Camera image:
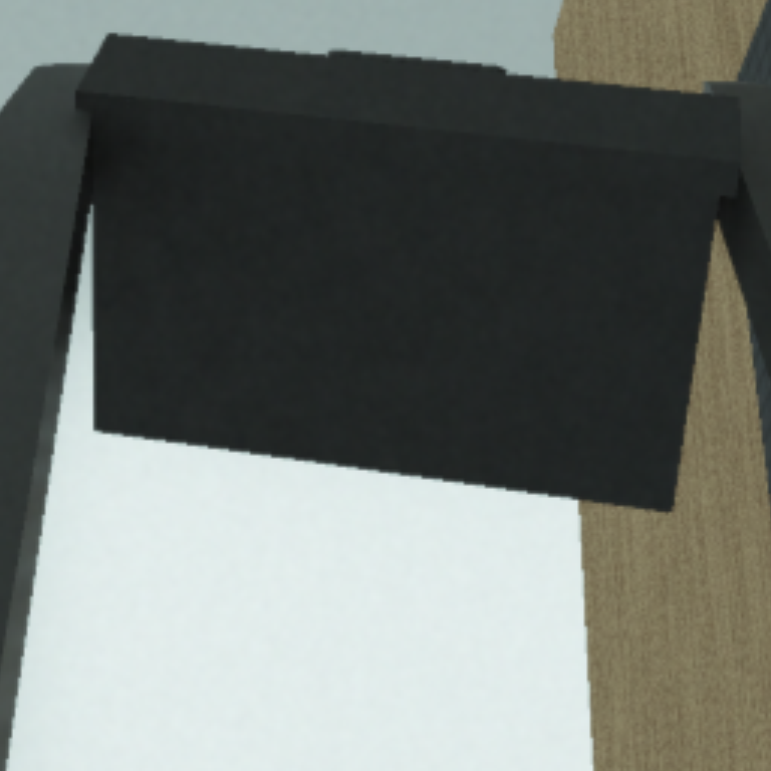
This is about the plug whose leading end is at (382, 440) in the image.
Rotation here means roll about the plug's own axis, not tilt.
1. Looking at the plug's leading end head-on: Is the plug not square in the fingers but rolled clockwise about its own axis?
no
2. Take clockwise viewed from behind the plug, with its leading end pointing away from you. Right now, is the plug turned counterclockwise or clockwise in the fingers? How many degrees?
clockwise, 9.6°
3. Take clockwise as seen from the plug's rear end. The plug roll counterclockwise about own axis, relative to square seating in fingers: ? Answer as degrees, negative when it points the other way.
-9.6
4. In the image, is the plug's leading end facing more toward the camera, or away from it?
away
